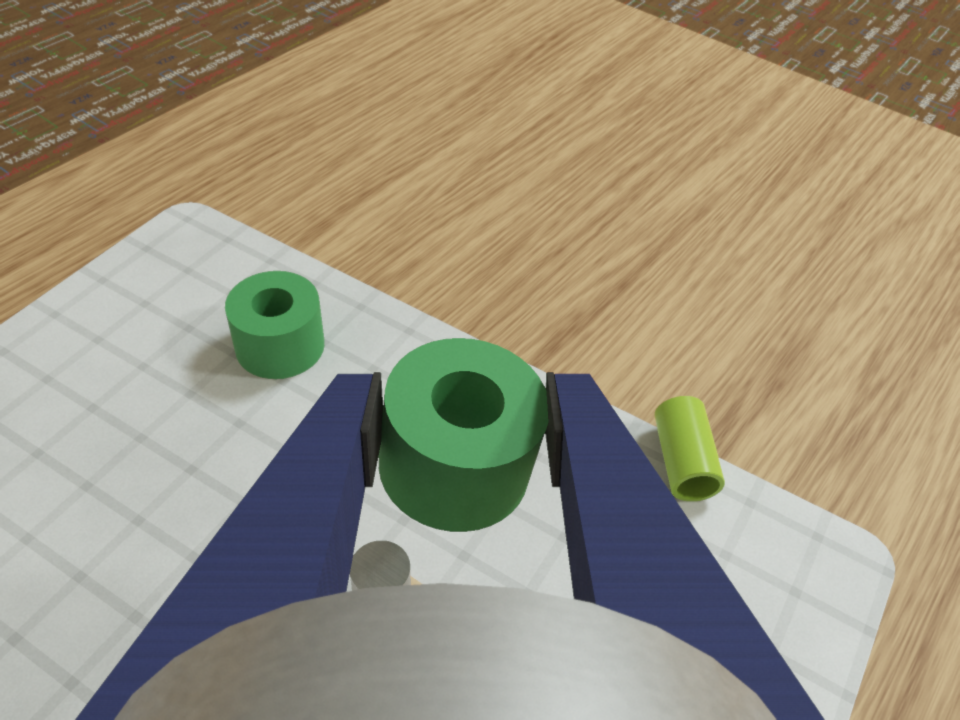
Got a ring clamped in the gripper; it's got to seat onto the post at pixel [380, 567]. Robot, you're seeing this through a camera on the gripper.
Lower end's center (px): [454, 466]
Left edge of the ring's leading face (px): [378, 463]
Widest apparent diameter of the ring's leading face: 151 px
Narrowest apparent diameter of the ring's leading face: 124 px
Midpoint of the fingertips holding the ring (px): [464, 398]
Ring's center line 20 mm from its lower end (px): [466, 404]
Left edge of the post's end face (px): [349, 568]
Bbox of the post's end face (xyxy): [349, 540, 410, 595]
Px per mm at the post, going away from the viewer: 4.3
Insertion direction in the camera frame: [-0.05, 0.66, 0.75]
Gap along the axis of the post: 22.9 mm
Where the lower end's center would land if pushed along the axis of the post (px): [451, 524]
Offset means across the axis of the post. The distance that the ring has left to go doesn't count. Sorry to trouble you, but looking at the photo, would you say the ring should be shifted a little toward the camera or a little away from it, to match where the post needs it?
toward
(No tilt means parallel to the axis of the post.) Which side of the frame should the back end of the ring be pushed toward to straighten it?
Left
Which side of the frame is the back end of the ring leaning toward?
Right
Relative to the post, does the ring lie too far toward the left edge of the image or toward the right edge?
It lies too far toward the right edge.
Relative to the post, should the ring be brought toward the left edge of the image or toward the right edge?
It should be brought toward the left edge.
